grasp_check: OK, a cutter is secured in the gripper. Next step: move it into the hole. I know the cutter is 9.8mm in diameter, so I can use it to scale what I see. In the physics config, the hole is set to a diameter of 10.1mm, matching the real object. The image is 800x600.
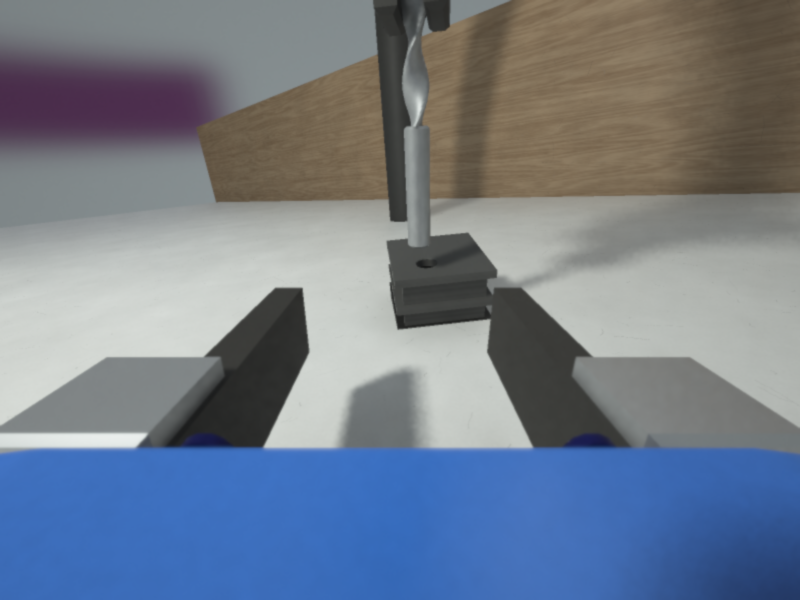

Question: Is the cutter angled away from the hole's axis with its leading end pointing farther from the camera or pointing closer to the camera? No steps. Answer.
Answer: Closer
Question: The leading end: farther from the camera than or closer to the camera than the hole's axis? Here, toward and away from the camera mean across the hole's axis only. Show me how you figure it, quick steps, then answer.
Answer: Leading end at (419, 245), hole at (426, 263)
Gap along the axis ≈ 11.2 mm
Pushed straight in, it lands at (420, 268)
Its miss has a component of 4.8 px closer to the camera
Scale that way ≈ 0.96 px/mm
Offset = 4.8 / 0.96 = 5.0 mm
Final answer: Closer
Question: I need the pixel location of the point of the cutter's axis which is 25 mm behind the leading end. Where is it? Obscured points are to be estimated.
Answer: (418, 186)
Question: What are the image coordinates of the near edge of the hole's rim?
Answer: (426, 267)
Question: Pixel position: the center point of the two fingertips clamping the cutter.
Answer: (414, 23)
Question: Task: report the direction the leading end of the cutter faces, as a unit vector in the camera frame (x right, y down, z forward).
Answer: [0.05, 0.88, 0.47]
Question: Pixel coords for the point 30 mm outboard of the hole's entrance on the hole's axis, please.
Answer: (425, 199)
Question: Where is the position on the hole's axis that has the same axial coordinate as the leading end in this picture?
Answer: (425, 240)
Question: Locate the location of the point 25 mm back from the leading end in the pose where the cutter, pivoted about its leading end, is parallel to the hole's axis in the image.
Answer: (417, 187)
